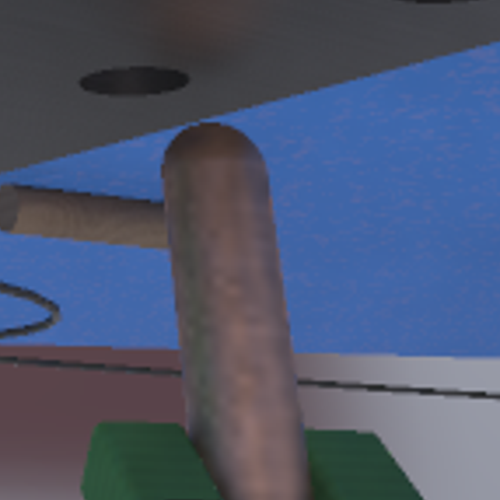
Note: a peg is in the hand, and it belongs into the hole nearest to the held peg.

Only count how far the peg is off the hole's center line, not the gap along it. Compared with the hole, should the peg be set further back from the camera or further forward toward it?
Further forward
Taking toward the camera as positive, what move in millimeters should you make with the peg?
5.1 mm
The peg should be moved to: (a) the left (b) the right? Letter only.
a
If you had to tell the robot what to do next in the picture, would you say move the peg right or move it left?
I'd say move it left.
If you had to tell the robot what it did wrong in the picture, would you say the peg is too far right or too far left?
I'd say it's too far right.
